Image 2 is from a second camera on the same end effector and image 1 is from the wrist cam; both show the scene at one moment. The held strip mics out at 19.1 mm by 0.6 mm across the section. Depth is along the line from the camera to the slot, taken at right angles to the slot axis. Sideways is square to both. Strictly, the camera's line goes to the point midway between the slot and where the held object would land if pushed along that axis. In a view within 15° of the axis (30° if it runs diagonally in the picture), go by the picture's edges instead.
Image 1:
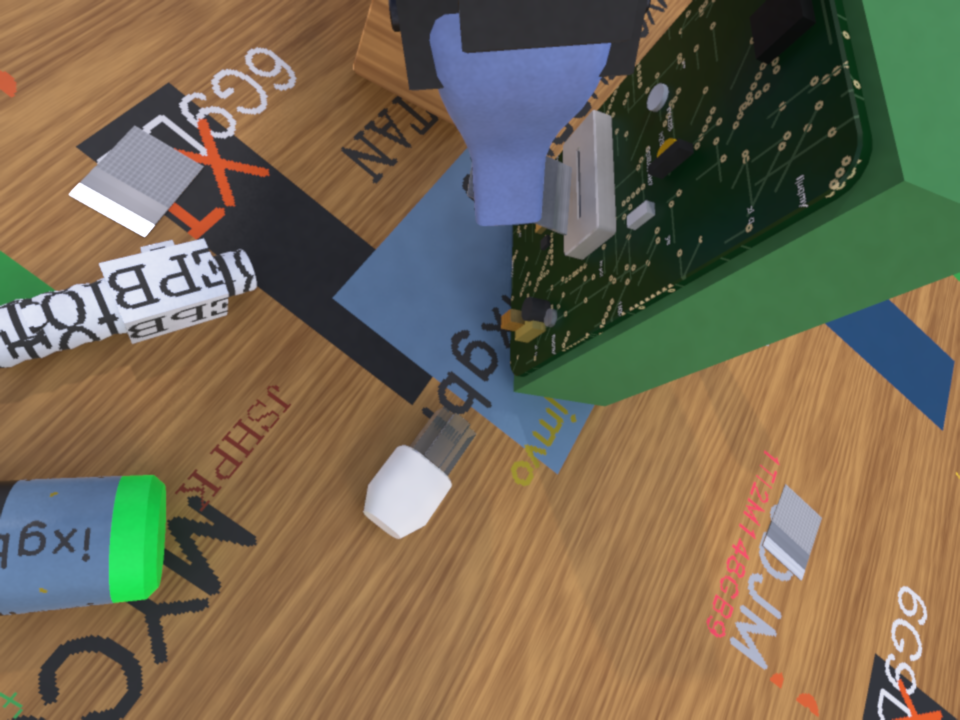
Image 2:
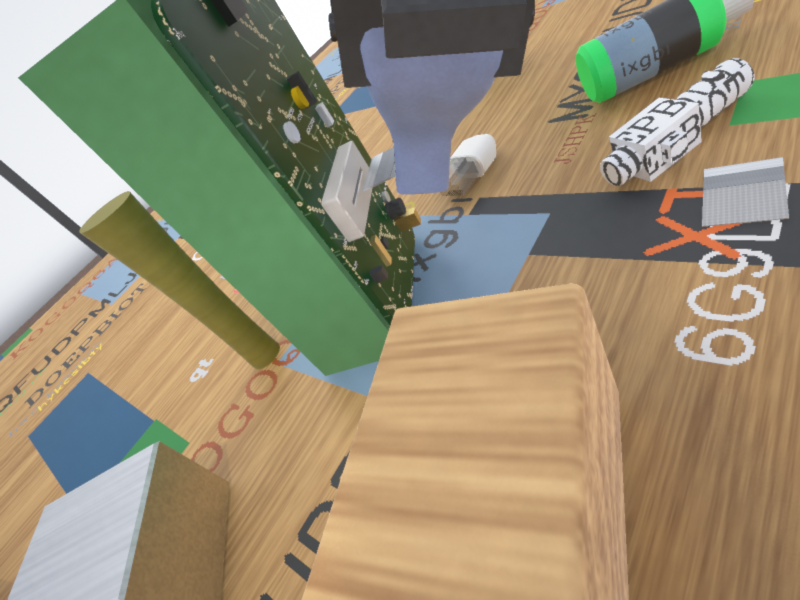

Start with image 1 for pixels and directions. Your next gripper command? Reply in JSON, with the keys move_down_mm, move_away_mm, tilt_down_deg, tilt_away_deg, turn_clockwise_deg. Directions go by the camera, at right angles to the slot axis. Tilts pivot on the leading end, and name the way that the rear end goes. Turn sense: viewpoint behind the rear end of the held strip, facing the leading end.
{"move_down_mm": -4.7, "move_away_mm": 3.3, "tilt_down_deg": 6, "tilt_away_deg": 0, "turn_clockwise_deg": -1}
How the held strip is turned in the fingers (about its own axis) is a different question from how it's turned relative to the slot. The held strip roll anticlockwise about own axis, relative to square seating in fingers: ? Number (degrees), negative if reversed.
-15
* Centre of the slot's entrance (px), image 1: (578, 182)
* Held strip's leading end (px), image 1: (568, 200)
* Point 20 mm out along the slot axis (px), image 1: (504, 159)
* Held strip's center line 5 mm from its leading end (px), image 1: (551, 193)
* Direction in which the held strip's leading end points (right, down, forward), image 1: [0.89, 0.25, 0.39]
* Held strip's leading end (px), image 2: (367, 174)
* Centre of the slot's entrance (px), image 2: (357, 185)
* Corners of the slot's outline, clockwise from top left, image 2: (360, 167), (362, 170), (354, 205), (352, 202)
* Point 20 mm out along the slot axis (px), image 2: (417, 159)
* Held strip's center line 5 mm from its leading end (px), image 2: (381, 167)
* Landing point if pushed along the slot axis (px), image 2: (360, 177)
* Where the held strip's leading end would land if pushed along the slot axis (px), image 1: (577, 203)
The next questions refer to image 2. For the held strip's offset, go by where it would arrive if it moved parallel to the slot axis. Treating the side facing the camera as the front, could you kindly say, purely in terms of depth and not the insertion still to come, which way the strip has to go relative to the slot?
Toward the front
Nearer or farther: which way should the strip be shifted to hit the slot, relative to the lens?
Nearer
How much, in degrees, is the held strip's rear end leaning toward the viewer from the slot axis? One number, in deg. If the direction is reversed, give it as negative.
6
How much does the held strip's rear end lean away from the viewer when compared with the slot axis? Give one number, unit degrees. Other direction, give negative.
-6
